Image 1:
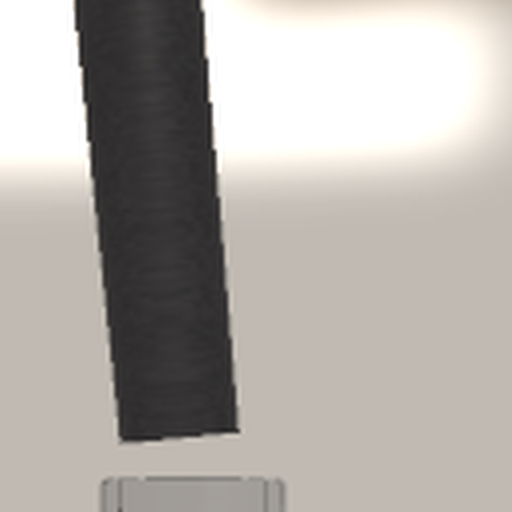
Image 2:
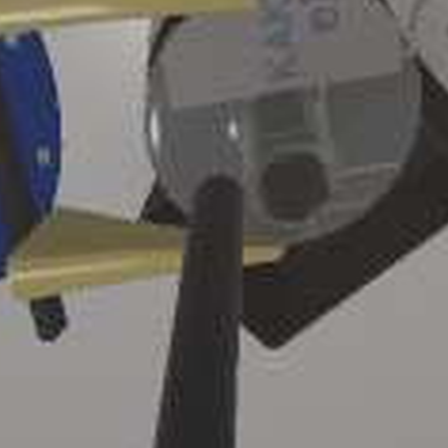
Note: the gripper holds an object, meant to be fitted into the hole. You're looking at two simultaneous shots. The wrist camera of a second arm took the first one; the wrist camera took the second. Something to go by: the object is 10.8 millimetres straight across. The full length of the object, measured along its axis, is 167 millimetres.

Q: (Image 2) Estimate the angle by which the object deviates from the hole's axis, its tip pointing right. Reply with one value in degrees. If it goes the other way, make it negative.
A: 3

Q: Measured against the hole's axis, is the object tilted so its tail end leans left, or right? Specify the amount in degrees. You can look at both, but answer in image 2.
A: 3° left

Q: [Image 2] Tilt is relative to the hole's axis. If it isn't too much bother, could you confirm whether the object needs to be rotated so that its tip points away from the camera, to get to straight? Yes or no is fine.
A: No

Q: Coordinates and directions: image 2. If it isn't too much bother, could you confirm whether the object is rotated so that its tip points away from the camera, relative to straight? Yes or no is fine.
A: Yes

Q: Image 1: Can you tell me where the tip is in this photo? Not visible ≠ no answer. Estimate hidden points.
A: (179, 438)

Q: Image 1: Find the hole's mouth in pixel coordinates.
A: (192, 478)

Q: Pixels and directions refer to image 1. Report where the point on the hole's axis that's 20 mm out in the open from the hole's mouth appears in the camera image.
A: (193, 284)

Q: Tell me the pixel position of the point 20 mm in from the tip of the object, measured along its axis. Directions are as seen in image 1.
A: (157, 203)

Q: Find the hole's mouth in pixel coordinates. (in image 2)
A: (294, 187)

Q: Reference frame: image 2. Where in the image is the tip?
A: (218, 200)

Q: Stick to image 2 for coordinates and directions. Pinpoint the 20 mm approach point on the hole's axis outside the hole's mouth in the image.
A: (304, 234)

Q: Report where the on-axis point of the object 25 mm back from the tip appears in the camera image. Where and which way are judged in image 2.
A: (213, 250)

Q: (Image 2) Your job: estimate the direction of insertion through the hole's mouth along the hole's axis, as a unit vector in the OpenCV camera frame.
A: [0.03, -0.66, 0.75]

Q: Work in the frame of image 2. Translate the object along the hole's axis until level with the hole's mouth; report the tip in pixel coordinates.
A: (217, 193)

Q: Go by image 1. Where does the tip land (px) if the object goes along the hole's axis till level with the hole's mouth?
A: (179, 476)
